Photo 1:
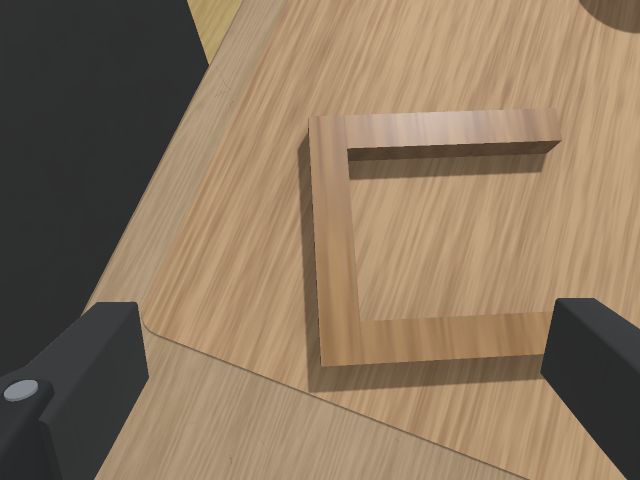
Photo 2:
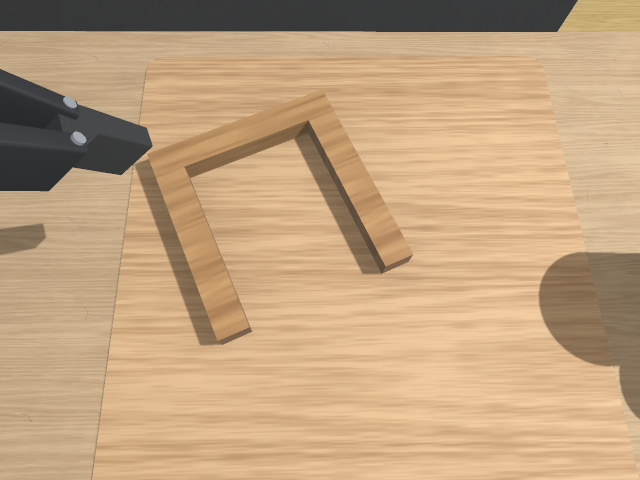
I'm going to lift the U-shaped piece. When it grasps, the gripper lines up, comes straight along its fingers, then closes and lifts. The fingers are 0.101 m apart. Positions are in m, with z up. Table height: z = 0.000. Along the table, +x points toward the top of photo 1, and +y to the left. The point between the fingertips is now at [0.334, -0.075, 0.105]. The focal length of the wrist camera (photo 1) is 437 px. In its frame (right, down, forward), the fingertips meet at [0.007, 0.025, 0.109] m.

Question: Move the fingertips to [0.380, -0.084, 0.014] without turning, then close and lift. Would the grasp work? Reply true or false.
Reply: true

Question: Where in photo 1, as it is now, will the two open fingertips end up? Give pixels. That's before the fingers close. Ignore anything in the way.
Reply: [240, 248] and [451, 247]
